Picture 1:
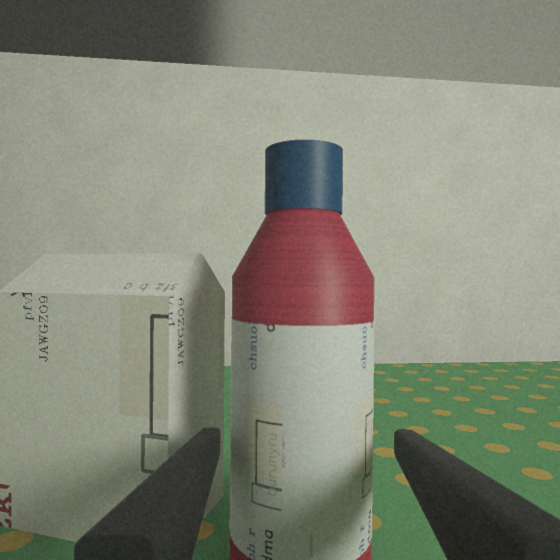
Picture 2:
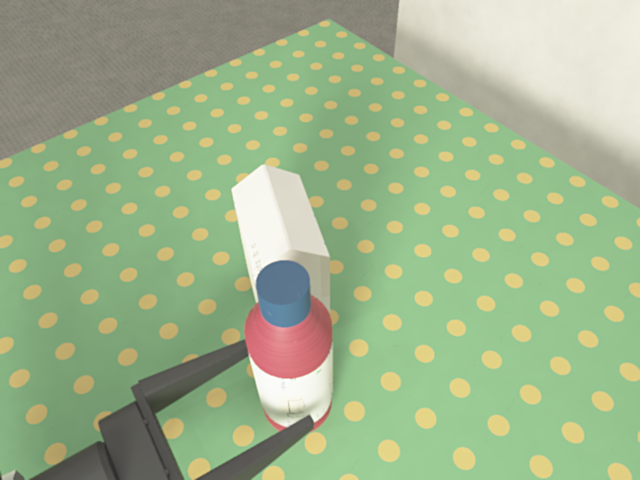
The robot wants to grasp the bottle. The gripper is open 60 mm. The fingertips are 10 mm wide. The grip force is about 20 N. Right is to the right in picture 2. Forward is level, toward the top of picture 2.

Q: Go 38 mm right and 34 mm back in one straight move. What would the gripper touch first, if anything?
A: The bottle
